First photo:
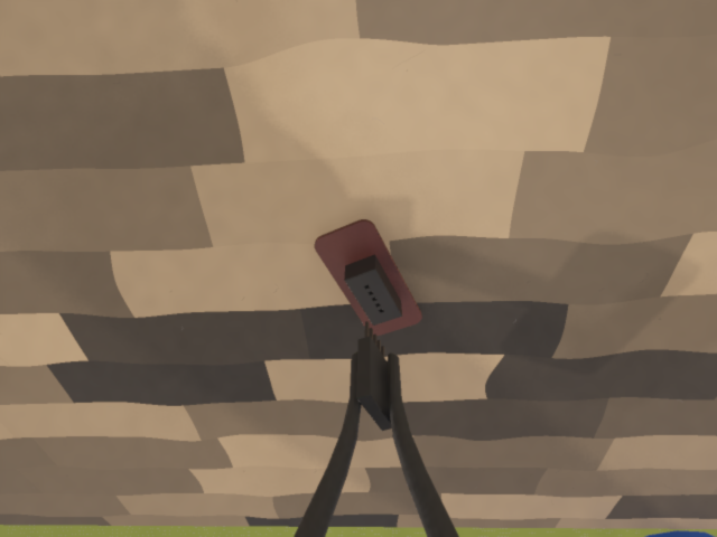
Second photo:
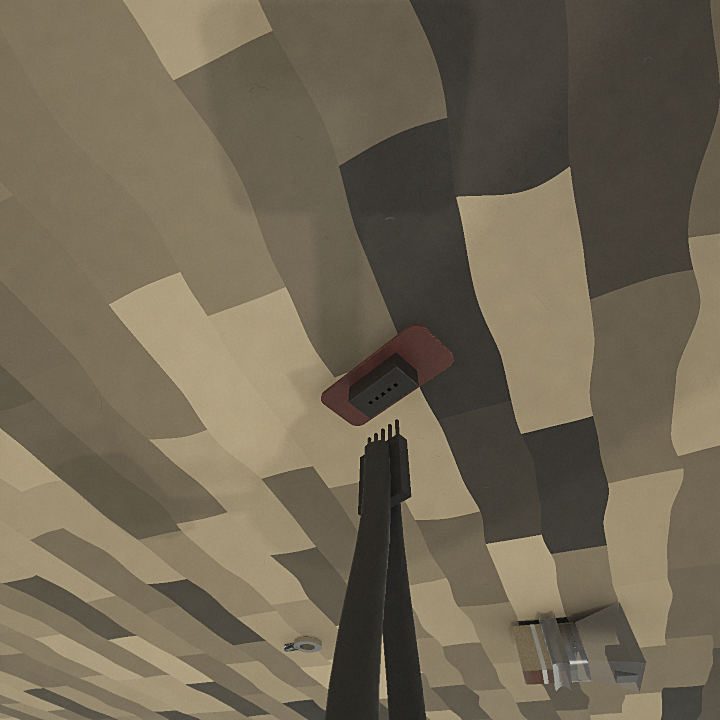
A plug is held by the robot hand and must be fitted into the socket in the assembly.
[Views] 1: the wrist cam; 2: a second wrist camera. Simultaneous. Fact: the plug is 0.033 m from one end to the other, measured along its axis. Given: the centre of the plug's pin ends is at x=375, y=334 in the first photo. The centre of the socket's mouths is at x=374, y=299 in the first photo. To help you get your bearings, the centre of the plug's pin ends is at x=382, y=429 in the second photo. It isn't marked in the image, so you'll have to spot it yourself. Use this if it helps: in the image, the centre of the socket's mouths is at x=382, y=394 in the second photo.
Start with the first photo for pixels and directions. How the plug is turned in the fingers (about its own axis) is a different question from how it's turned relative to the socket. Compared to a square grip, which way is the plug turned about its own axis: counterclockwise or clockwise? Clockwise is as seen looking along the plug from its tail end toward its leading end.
Counterclockwise
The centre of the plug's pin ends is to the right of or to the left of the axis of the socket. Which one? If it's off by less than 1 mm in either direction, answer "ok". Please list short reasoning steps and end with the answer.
Leading end at x=375, y=334, socket at x=374, y=299
Gap along the axis ≈ 19.8 mm
Pushed straight in, it lands at x=374, y=299
Its miss has a component of 0.1 px right
Scale that way ≈ 2.49 px/mm
Offset = 0.1 / 2.49 = 0.0 mm
Final answer: ok
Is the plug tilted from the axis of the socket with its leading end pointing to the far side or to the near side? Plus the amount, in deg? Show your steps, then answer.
If it were straight, the plug would be seen about 46° from end-on
It's seen about 46° from end-on
Its tail end leans 46 - 46 = 0°
Final answer: 0°
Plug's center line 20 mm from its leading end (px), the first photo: x=375, y=379
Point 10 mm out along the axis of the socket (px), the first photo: x=374, y=316
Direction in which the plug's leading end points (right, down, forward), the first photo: [0.03, -0.59, 0.80]
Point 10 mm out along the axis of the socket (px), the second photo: x=383, y=411
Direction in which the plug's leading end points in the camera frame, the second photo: [0.03, -0.59, 0.80]
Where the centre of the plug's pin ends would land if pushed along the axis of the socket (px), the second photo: x=382, y=394
